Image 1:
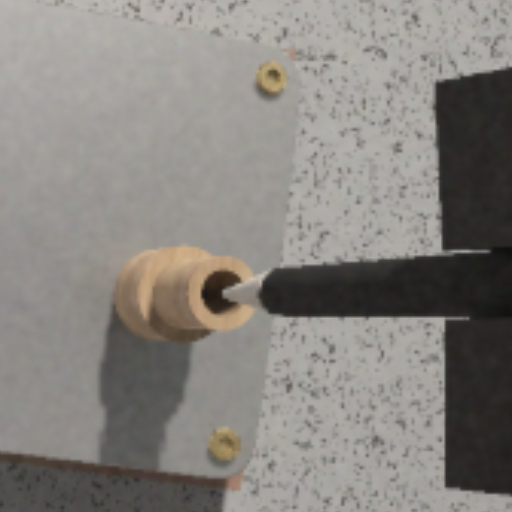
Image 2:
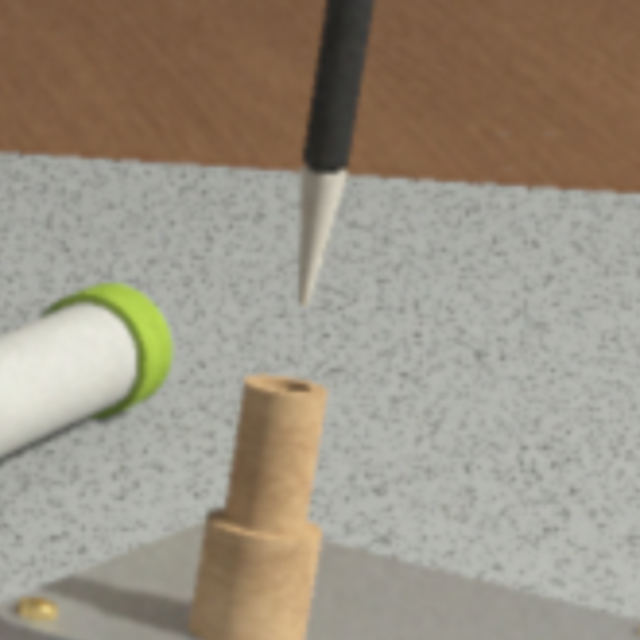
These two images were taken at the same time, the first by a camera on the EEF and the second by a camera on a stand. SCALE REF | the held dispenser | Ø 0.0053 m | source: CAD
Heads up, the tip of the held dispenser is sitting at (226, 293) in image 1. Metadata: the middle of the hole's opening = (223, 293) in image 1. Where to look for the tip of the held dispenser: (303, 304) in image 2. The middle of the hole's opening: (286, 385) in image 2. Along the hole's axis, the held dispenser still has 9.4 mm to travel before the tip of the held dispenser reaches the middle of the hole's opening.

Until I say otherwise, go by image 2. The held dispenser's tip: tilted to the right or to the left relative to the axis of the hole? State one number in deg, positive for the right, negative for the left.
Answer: 0
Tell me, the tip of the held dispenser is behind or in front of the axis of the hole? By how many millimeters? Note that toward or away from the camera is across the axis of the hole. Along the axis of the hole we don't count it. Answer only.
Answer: 2.8 mm behind
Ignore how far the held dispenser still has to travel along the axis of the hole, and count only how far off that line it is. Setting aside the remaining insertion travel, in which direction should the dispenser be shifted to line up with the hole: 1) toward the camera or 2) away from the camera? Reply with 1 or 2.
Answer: 1
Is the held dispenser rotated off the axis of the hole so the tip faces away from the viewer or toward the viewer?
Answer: Away
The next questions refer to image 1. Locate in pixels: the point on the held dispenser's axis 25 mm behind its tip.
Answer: (311, 290)
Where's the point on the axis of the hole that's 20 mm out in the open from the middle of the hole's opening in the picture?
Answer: (277, 291)
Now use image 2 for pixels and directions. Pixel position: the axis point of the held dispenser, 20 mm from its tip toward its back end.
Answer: (328, 139)
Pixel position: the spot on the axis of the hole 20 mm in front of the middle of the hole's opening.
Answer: (312, 220)
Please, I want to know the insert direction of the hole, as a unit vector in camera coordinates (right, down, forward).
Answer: [-0.09, 0.96, 0.26]
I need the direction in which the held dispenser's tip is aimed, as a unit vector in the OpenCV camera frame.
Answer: [-0.07, 0.95, 0.31]
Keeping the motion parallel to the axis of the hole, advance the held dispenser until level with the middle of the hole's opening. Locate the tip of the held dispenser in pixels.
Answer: (290, 381)
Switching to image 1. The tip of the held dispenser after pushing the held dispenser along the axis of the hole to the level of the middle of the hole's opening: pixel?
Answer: (203, 294)
